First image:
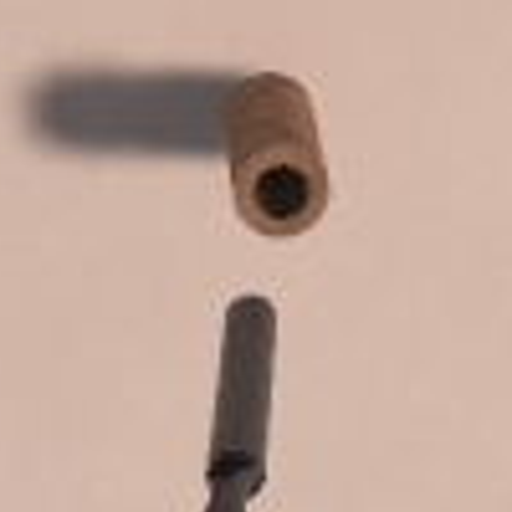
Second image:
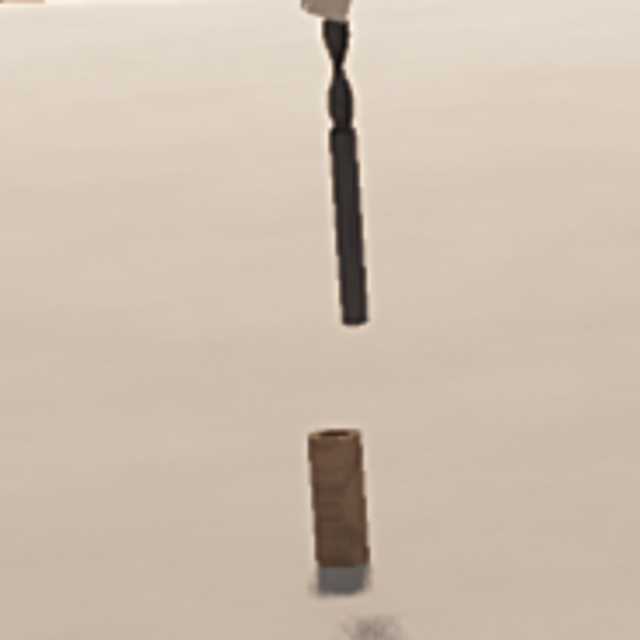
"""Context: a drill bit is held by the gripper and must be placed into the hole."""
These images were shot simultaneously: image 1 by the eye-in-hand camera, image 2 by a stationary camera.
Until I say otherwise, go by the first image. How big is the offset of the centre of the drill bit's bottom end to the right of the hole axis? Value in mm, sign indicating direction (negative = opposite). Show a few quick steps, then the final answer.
Leading end at (251, 317), hole at (281, 192)
Gap along the axis ≈ 13.0 mm
Pushed straight in, it lands at (241, 240)
Its miss has a component of 46.3 px to the left
Scale that way ≈ 15.5 px/mm
Offset = 46.3 / 15.5 = 3.0 mm
Answer: -3.0
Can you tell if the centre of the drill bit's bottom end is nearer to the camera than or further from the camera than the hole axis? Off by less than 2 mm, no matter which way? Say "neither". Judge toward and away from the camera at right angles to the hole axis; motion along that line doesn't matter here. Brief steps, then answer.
The first image: leading end at (251, 317), hole at (281, 192)
The second image: leading end at (355, 323), hole at (334, 434)
Let g be the gap along the axis, d the offset away from the first image's camera, and s the offset to the right in the first image
s ≈ -3.0 mm
In the first image it looks 7.0 mm out along the axis: 0.35 g + 0.94 d + 0.02 s = 7.0
In the second image it looks 12.2 mm out along the axis: 0.98 g + 0.03 d + 0.19 s = 12.2
Solving: g = 12.9 mm, d = 2.7 mm
Answer: Further
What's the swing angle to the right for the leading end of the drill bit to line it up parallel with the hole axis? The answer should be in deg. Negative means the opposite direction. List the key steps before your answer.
Leading end at (251, 317)
20 mm back along its center line: (237, 457)
If it were straight, that would be at (269, 458)
The difference has a component of 31.8 px to the left
At about 18.21 px/mm, that's 31.8 / 18.21 = 1.7 mm
Its rear end leans asin(1.7 / 20) = 5° that way, so its leading end points to the right
Answer: -5
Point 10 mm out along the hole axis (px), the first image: (290, 249)
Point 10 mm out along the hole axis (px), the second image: (328, 347)
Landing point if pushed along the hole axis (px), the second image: (363, 436)
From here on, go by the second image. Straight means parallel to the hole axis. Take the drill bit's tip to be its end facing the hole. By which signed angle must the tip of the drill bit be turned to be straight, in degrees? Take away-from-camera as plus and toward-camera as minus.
-5°
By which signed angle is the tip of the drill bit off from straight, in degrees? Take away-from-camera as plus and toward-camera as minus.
+5°
